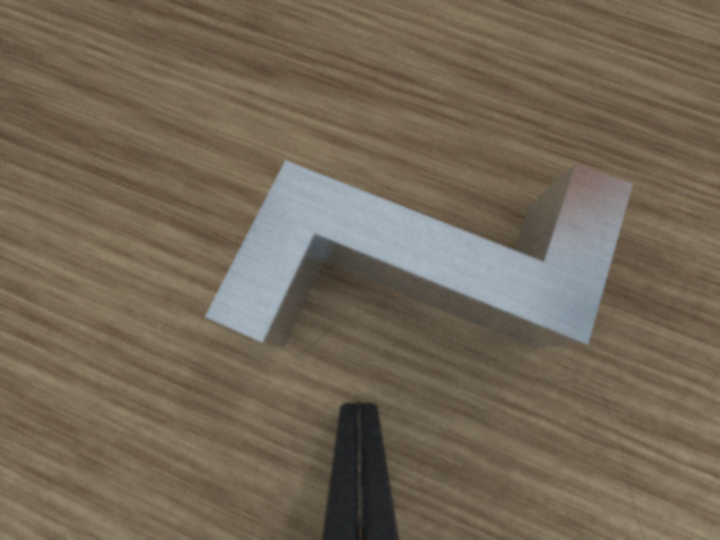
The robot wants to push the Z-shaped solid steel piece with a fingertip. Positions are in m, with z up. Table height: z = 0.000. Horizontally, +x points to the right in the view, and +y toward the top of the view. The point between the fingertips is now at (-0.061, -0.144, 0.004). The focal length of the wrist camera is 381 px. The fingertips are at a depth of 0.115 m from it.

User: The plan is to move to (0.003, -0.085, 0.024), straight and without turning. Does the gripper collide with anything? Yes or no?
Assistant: Yes
